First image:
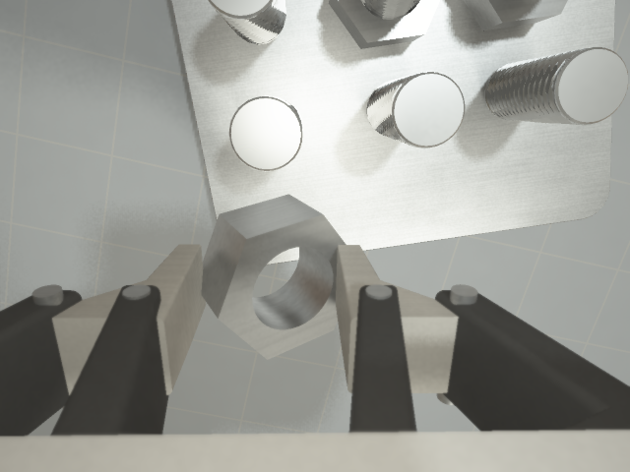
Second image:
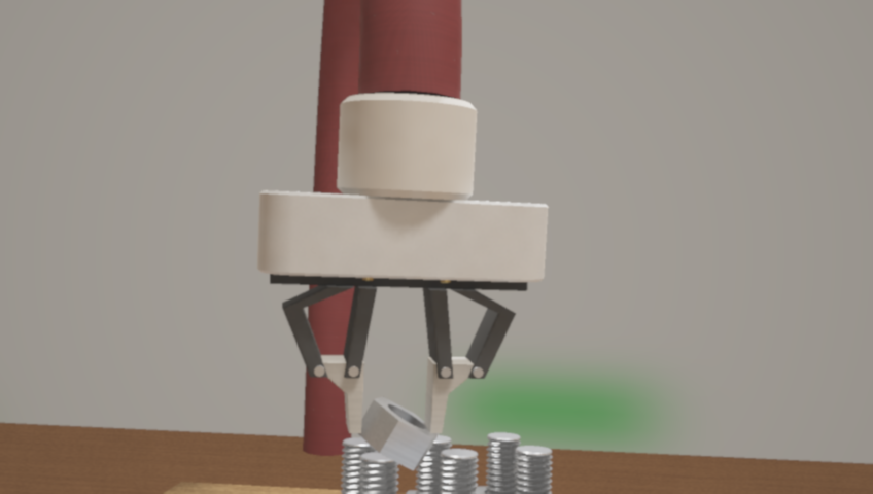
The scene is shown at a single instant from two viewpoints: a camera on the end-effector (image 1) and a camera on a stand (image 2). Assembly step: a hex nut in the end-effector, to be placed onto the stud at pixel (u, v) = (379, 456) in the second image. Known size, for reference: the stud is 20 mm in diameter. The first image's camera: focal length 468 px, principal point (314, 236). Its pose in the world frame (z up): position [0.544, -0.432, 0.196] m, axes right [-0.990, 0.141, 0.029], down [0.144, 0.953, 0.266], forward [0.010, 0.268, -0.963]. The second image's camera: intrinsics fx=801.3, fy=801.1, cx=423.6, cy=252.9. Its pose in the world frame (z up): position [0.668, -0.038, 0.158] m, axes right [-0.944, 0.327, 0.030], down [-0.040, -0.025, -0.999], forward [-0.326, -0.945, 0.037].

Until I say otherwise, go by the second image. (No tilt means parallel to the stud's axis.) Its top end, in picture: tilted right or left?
right

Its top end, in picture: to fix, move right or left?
left

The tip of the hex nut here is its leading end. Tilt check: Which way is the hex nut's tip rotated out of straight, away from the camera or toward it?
The tip is rotated 3° away from the camera.

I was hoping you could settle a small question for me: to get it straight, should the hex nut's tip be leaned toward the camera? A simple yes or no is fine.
Yes

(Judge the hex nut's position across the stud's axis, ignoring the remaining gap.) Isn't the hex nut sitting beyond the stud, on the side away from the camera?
No

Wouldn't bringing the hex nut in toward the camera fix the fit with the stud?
No
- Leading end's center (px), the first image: (263, 260)
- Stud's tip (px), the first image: (265, 134)
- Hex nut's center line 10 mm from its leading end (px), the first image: (280, 276)
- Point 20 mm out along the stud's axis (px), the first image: (259, 139)
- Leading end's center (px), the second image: (388, 448)
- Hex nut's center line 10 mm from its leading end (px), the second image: (399, 429)
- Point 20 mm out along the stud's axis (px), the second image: (380, 415)
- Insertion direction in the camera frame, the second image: [-0.03, 1.00, -0.04]
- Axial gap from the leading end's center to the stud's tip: 10.3 mm
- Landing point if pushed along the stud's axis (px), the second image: (387, 470)
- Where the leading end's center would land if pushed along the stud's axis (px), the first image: (266, 249)

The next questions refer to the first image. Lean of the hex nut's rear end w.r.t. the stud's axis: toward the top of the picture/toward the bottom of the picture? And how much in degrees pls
7° down

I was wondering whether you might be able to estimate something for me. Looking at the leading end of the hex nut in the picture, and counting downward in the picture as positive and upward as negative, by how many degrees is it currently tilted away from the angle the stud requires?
-7°
